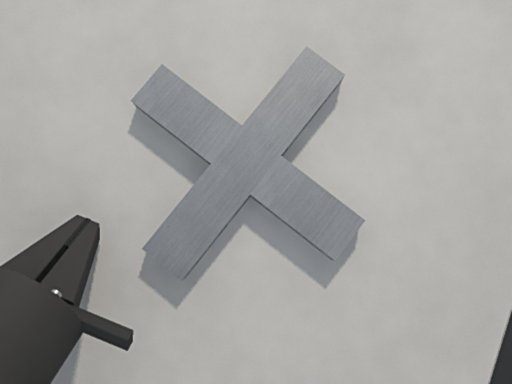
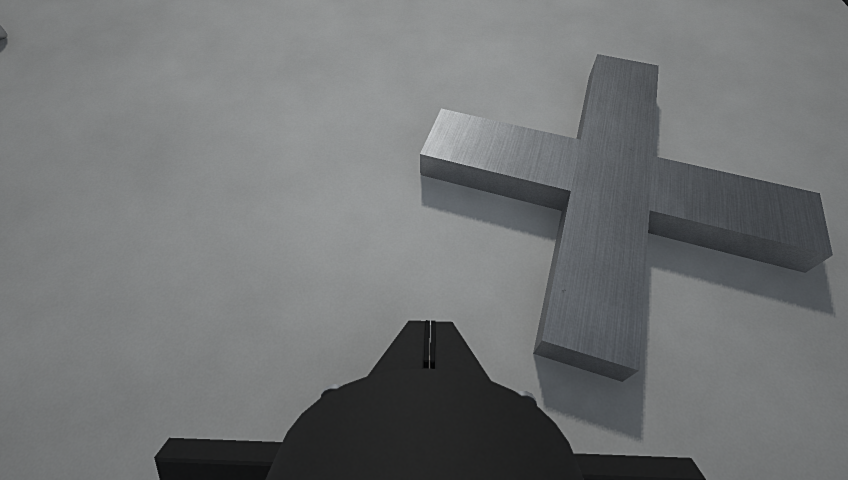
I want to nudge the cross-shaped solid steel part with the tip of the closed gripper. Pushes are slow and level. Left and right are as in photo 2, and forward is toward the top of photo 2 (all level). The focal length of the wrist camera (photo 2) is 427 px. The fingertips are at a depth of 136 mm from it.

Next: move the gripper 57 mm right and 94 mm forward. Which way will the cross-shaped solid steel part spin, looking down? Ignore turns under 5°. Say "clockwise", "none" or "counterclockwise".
clockwise
